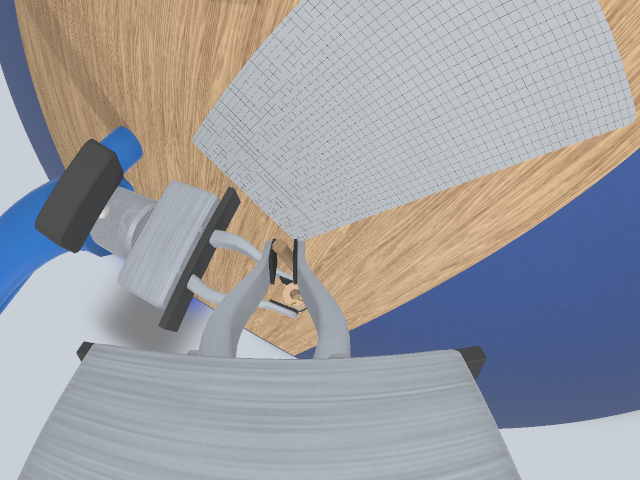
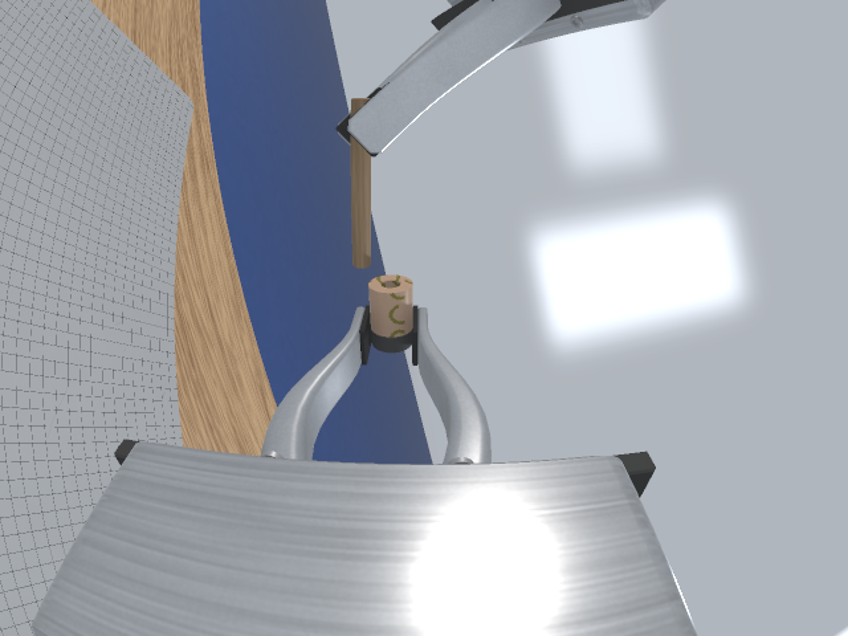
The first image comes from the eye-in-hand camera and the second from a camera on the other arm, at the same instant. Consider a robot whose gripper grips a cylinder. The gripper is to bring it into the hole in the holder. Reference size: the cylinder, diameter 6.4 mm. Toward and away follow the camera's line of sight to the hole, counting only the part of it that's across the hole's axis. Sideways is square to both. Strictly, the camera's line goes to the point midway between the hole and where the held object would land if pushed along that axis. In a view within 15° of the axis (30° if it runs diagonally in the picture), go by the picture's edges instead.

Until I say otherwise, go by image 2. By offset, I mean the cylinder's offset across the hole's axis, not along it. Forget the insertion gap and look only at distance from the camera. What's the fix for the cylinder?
Move it toward the camera.
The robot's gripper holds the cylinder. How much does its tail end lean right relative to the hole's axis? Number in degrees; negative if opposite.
2
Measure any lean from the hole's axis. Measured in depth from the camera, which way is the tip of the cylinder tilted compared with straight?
Away from the camera
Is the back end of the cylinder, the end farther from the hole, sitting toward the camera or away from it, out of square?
Toward the camera
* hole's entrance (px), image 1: (295, 294)
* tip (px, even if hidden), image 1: (305, 278)
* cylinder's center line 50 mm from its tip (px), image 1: (283, 250)
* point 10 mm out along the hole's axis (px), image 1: (292, 290)
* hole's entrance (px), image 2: (390, 283)
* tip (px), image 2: (361, 264)
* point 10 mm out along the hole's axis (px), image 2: (390, 256)
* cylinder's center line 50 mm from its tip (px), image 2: (361, 119)
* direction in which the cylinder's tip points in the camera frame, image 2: [-0.06, 0.81, 0.58]
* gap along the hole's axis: 5.8 mm
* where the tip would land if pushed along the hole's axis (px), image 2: (362, 279)
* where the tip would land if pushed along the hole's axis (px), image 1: (306, 281)
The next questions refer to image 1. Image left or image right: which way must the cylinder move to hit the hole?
Image left
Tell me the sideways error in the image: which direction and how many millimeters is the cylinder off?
Right, 9.9 mm
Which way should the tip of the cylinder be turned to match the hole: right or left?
Left
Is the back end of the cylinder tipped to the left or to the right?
left
